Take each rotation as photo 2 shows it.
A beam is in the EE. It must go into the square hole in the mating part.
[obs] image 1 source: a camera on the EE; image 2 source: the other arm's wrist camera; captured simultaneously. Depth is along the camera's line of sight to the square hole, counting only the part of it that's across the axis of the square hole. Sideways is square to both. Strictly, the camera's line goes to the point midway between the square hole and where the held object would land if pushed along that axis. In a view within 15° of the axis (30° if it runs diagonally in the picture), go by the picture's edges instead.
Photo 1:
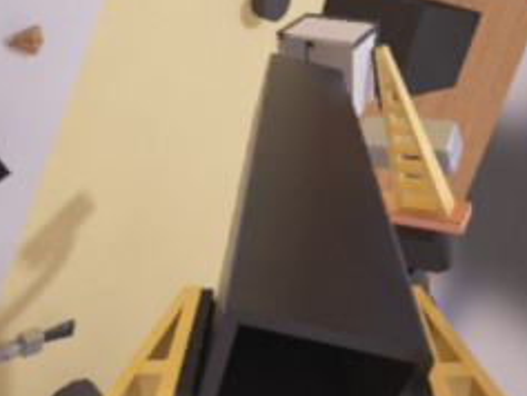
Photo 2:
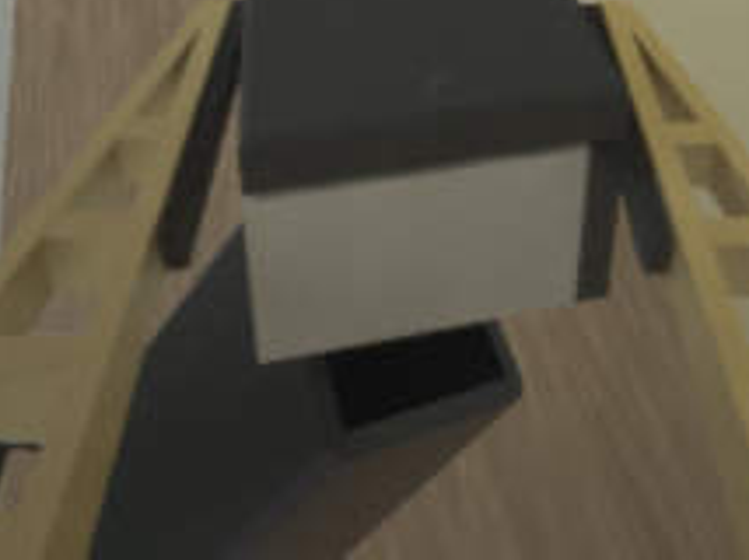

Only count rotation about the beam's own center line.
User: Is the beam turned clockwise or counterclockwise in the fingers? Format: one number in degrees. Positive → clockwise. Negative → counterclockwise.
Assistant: -16.4
